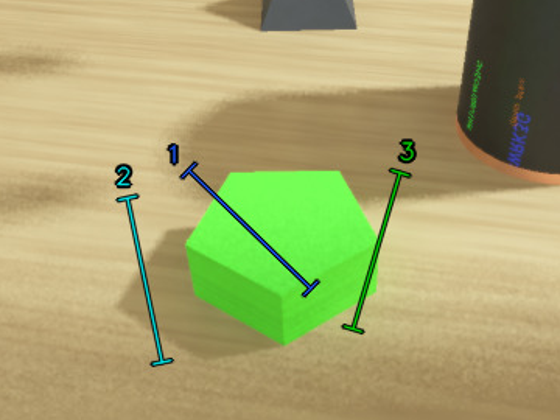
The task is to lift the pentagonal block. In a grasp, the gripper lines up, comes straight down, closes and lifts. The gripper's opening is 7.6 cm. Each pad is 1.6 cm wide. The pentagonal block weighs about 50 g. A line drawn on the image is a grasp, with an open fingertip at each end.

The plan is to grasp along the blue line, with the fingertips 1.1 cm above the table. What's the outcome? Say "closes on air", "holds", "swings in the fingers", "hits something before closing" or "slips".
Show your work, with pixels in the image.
Open fingertips: [188, 170] and [310, 288]
Way in: a finger hits the pentagonal block at [299, 286].
Answer: hits something before closing
